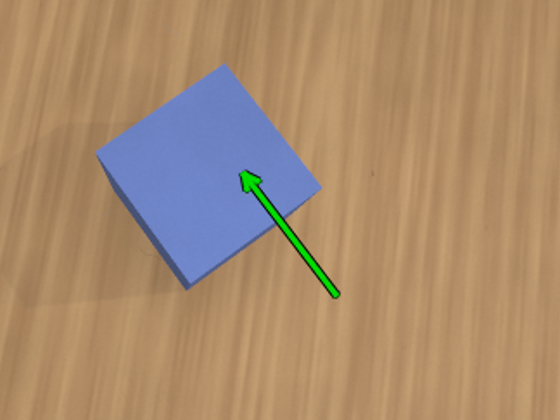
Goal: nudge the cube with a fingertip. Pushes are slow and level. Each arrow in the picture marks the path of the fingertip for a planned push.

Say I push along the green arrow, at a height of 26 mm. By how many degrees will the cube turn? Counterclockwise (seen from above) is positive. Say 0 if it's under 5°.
32
